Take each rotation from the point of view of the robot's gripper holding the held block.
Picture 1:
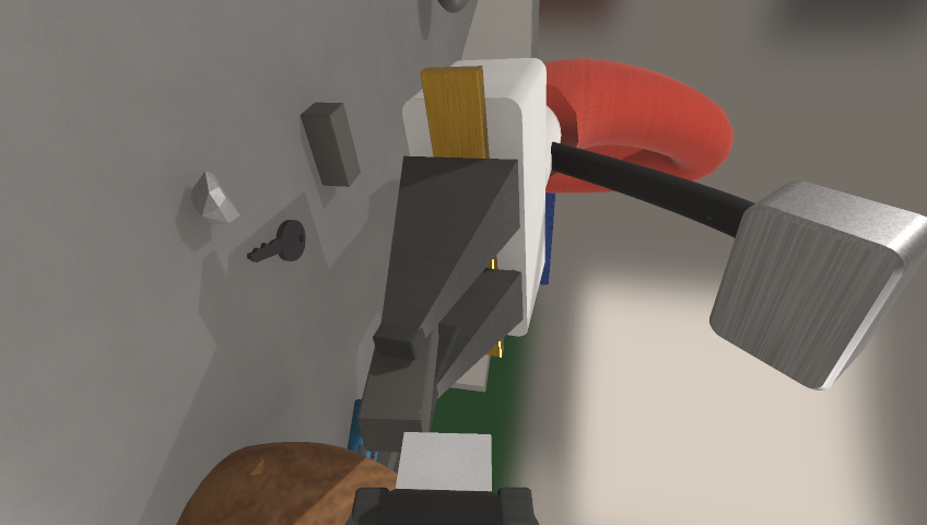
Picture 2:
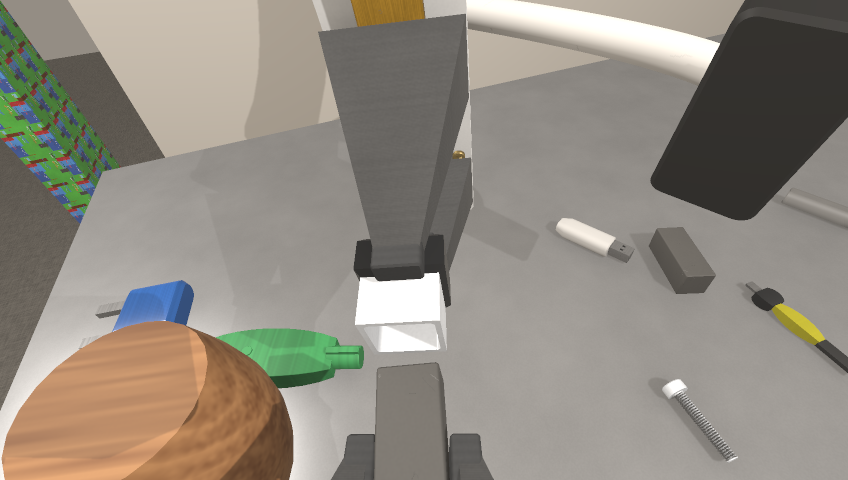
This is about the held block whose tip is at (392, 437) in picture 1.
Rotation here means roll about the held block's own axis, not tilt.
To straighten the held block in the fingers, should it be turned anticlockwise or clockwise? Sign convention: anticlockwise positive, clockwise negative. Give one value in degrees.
-6
